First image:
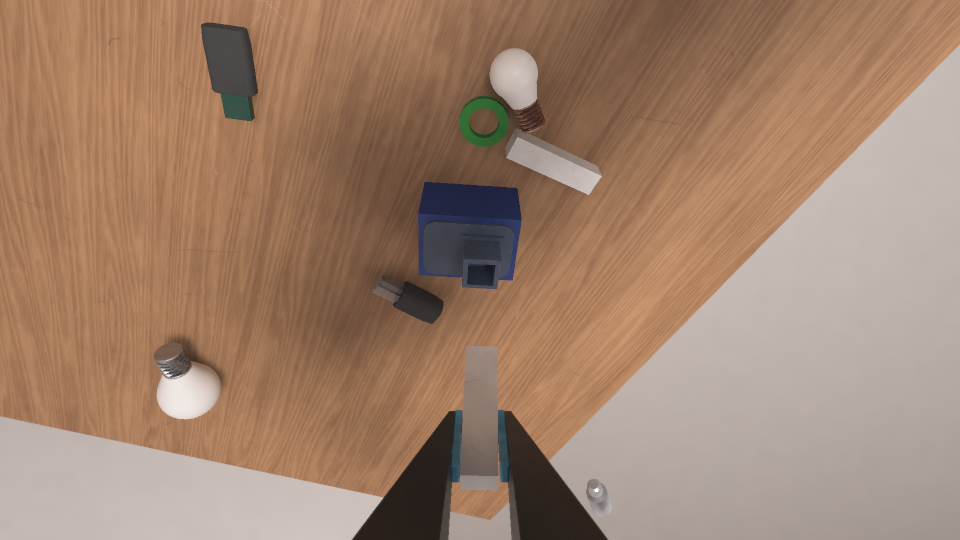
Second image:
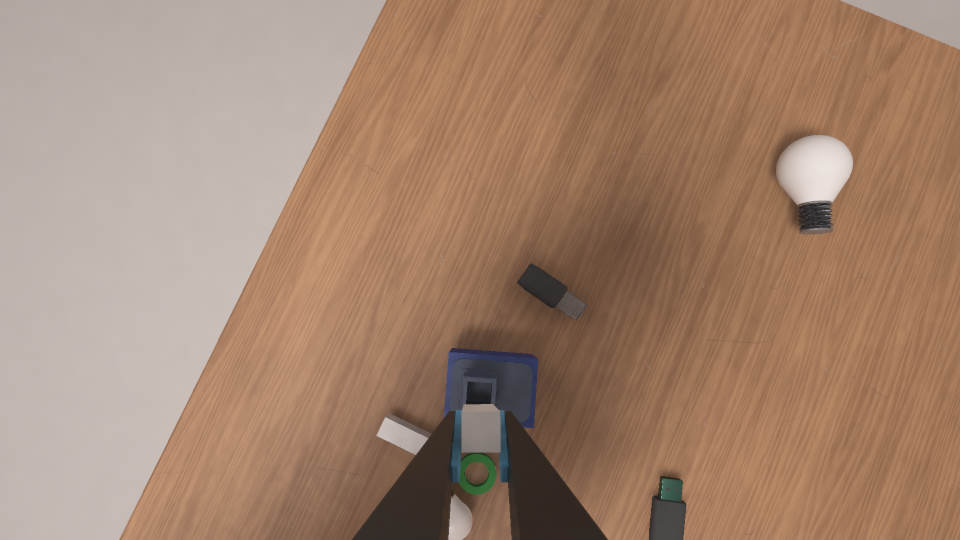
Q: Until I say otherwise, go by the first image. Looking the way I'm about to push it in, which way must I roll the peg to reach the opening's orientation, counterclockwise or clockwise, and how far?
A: Clockwise, 4.3°.

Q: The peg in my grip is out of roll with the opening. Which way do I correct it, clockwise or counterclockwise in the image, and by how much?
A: Clockwise, by 4.3°.

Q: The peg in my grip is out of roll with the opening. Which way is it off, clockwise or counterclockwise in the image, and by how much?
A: Counterclockwise, by 4.3°.

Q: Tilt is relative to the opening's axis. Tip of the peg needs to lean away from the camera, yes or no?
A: Yes

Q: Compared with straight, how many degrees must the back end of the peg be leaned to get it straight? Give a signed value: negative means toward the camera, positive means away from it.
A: -7.8°

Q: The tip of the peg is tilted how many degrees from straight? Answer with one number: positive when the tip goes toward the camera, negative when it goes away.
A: +7.8°

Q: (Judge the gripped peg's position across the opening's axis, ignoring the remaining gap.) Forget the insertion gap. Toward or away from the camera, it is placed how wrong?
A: Too much toward the camera

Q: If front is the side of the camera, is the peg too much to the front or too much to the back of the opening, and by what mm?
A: Too much to the front, 1.2 mm.

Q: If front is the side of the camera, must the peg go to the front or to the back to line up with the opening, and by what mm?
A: To the back, 1.2 mm.
